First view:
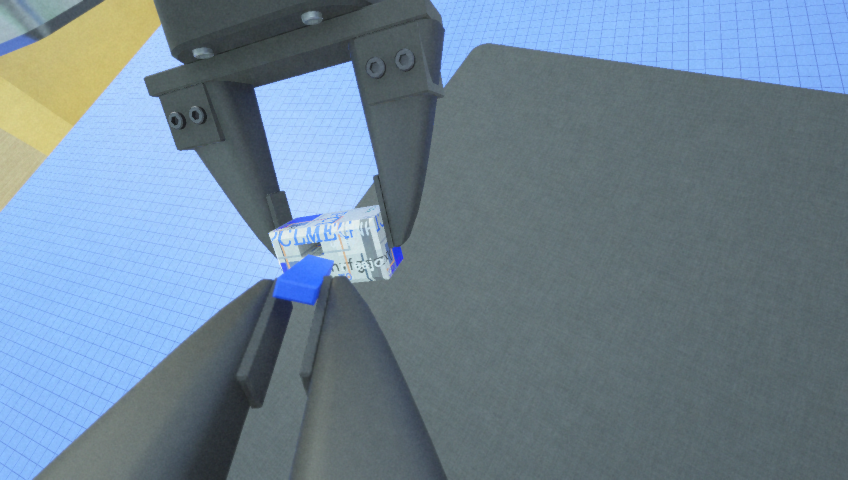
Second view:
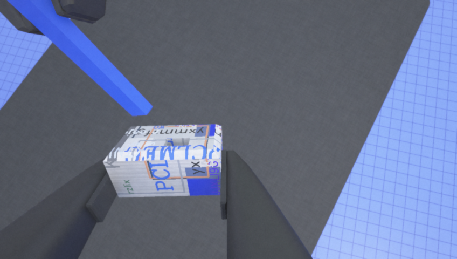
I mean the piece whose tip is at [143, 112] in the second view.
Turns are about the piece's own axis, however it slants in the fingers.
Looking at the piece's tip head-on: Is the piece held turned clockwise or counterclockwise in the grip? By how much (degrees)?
counterclockwise, 17 degrees
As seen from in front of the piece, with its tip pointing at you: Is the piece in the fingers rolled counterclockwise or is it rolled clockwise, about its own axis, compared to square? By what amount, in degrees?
counterclockwise, 17 degrees
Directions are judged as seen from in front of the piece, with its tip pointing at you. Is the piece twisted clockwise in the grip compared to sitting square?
no
